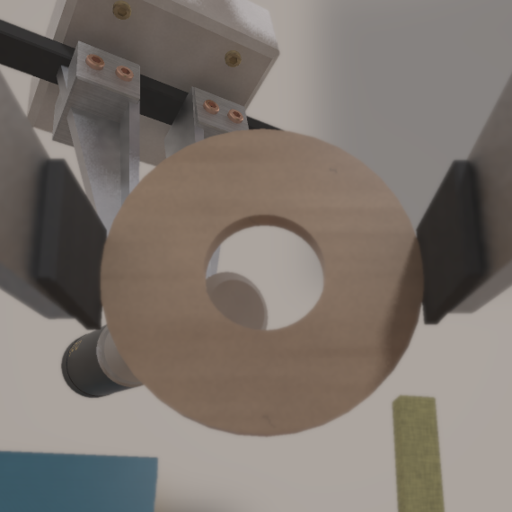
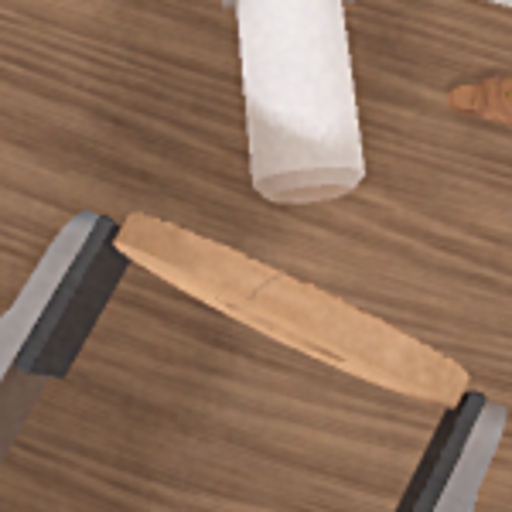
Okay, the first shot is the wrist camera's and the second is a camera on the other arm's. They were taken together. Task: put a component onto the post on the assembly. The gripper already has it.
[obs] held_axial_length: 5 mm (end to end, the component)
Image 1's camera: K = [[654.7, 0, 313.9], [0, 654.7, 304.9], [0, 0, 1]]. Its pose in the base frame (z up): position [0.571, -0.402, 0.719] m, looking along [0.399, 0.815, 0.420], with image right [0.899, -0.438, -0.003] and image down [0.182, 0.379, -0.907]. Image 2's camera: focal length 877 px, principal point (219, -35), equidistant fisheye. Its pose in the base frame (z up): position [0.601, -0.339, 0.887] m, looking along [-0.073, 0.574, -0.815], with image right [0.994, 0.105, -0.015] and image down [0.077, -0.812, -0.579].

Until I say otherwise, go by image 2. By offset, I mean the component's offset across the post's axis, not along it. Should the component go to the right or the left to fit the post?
It should go to the right.
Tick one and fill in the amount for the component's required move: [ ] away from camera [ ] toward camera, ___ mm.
Away from camera, 1.8 mm
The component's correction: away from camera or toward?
Away from the camera.
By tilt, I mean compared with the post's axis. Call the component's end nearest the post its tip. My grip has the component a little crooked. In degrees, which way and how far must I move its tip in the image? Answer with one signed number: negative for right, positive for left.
32°
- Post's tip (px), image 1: (237, 310)
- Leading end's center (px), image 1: (264, 280)
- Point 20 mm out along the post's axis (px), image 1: (297, 287)
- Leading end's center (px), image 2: (296, 302)
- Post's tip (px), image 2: (310, 194)
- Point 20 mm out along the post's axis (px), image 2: (324, 333)
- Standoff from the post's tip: 15.3 mm
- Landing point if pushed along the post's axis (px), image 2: (286, 194)
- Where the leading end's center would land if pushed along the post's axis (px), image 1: (221, 298)
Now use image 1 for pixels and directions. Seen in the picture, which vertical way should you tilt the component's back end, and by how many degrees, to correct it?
Down, 17°
